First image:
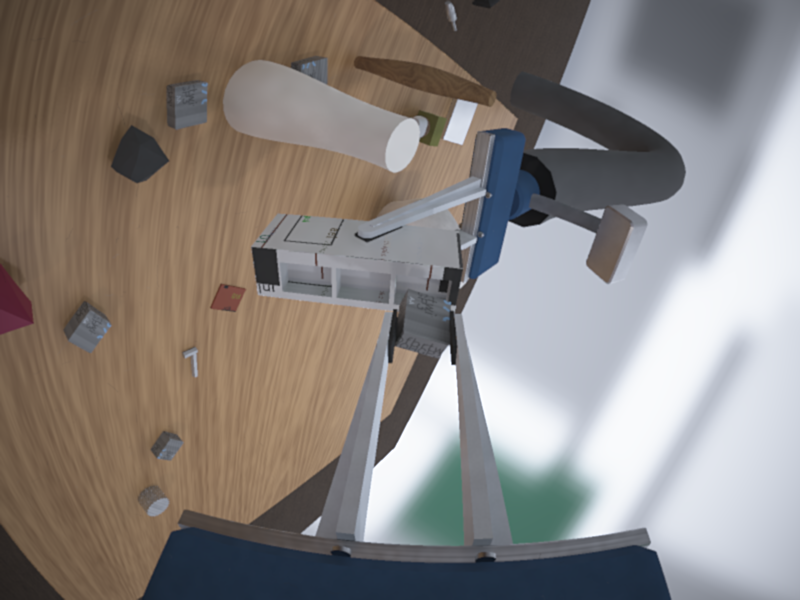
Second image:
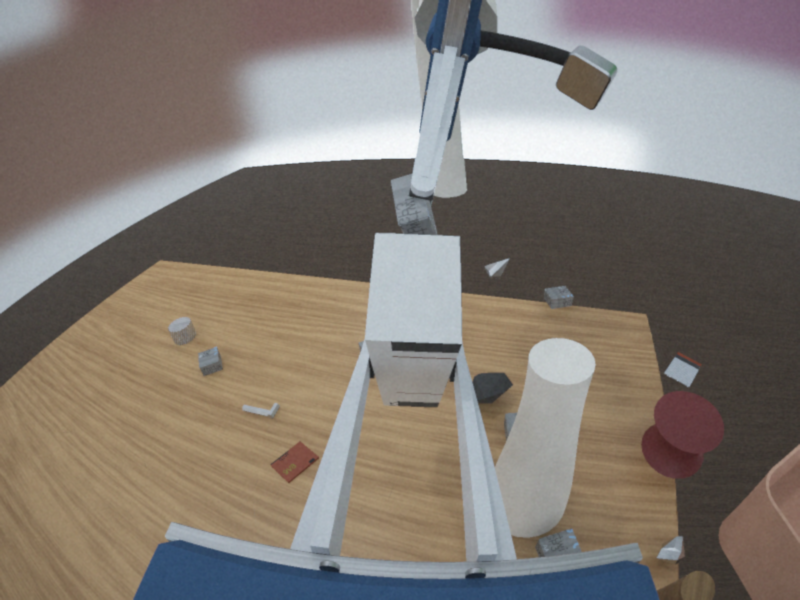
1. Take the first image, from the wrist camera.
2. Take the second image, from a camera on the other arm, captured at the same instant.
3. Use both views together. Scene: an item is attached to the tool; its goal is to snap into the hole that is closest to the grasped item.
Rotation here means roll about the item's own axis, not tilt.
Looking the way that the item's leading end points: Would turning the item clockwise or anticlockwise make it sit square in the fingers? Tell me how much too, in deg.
21 deg anticlockwise
